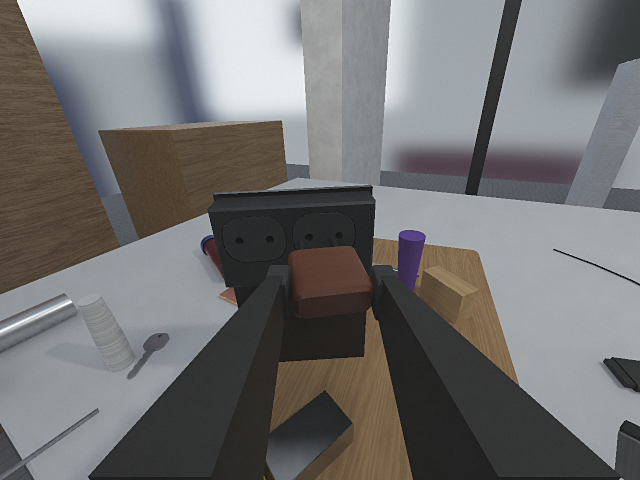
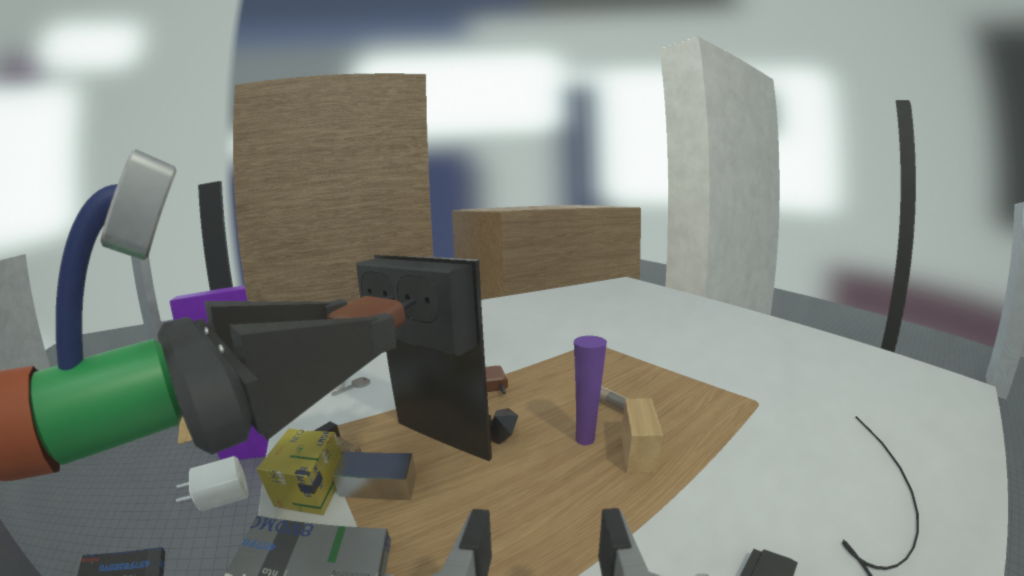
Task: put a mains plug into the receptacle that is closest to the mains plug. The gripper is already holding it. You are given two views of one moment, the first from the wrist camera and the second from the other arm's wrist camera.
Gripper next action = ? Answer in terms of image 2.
Tilt the mains plug's rear end 7 degrees toward the top of the picture and 5 degrees further from the camera, pivoting on its leading end. Twist it 2 degrees anticlockwise, as seen from its rear end. Move the mains plug 3 mm toward the bottom of the picture and 5 mm nearer to the camera. Then push it straight in.

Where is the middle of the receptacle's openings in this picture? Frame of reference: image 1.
(324, 236)

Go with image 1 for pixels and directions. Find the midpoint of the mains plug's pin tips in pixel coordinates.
(316, 240)

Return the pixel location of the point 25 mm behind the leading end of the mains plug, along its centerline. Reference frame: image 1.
(323, 265)

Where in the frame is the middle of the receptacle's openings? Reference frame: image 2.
(416, 299)

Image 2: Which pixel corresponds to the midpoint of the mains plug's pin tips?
(403, 298)

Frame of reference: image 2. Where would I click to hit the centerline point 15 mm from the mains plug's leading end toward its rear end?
(388, 306)

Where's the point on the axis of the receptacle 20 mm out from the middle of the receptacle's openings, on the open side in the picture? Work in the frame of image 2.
(395, 306)

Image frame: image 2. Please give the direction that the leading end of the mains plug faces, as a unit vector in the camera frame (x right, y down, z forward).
[0.40, -0.32, 0.86]

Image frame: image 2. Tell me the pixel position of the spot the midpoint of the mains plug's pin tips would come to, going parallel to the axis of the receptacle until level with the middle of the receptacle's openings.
(411, 296)

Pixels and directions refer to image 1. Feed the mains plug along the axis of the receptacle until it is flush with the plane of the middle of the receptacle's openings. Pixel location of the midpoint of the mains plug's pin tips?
(315, 234)
